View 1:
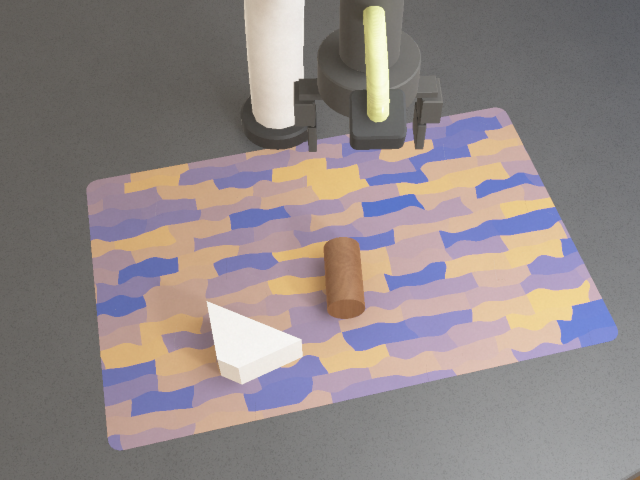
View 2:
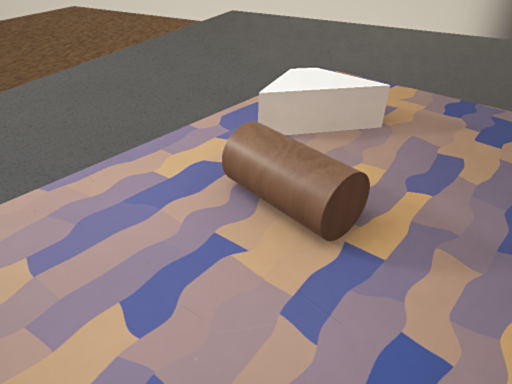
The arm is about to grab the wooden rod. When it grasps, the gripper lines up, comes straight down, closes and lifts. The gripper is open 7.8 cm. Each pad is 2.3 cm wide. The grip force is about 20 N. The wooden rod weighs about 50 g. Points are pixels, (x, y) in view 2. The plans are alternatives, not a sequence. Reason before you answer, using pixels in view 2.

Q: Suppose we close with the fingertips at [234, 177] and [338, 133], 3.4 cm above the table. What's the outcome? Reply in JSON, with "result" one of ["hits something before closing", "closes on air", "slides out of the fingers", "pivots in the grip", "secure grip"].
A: Way in: clear.
The fingers overlap it by 0.4 cm from their tips.
They meet a corner or a slope.
That's too steep for friction to hold.
Answer: {"result": "slides out of the fingers"}

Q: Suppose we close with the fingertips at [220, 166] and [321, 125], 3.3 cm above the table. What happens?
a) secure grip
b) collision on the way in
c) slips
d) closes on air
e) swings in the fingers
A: Way in: clear.
The fingers overlap it by 0.5 cm from their tips.
They meet a corner or a slope.
That's too steep for friction to hold.
Answer: c

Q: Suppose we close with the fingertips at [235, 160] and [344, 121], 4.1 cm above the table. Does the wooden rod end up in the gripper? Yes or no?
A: Way in: clear.
Between the pads: nothing. They close 0.3 cm short of it.
Answer: No
